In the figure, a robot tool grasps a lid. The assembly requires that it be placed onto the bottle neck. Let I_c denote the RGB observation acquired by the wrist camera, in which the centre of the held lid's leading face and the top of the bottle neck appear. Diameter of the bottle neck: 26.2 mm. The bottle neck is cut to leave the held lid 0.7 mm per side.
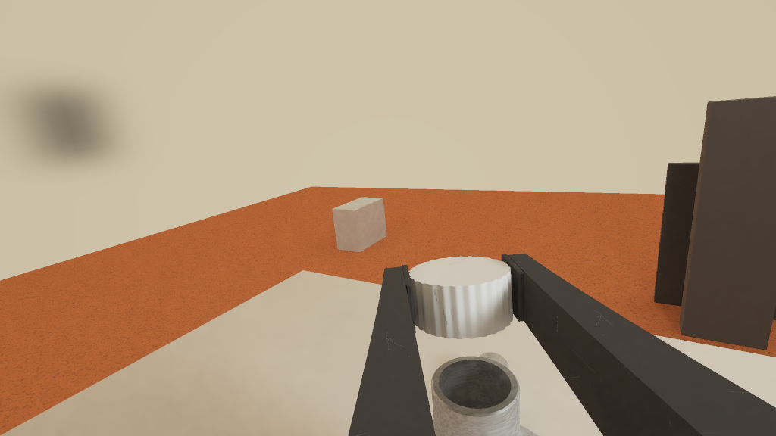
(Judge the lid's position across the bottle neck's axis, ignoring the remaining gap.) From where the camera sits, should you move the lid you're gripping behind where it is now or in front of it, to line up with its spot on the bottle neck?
In front
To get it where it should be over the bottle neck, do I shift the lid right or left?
right
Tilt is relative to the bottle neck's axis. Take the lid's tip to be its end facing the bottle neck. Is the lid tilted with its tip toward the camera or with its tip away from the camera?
It's tilted 7° with its tip toward the camera.
